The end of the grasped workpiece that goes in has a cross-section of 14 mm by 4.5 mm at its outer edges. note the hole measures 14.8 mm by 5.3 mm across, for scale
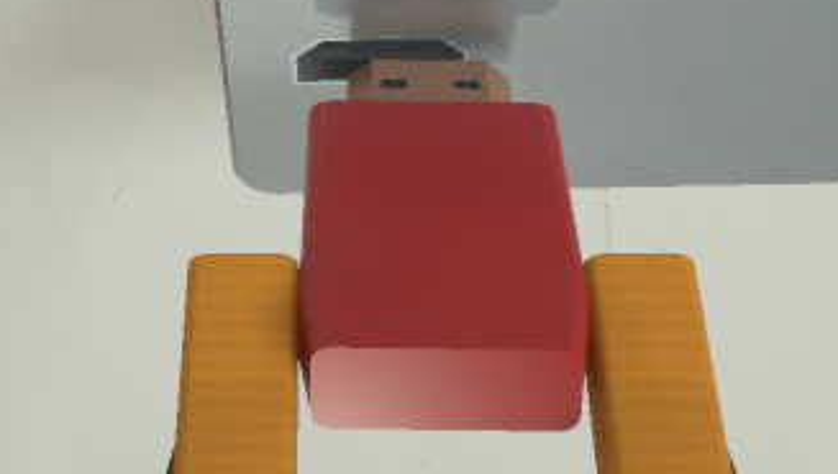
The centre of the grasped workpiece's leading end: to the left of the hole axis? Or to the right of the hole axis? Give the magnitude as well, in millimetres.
Right, 4 mm
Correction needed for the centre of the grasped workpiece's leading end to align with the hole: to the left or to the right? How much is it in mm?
Left, 4 mm
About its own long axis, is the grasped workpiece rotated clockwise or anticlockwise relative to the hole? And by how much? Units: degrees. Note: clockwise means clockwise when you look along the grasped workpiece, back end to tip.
Clockwise, 2°
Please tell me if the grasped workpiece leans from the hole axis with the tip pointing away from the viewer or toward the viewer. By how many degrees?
Away, 18°
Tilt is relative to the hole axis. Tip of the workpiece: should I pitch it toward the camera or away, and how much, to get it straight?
Toward, 18°
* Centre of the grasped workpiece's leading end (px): (428,80)
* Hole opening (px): (380,59)
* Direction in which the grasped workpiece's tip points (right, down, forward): [0.02, -0.40, 0.91]
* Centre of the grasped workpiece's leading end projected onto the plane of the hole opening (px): (427,60)
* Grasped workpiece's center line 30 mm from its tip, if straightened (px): (443,388)
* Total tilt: 18°
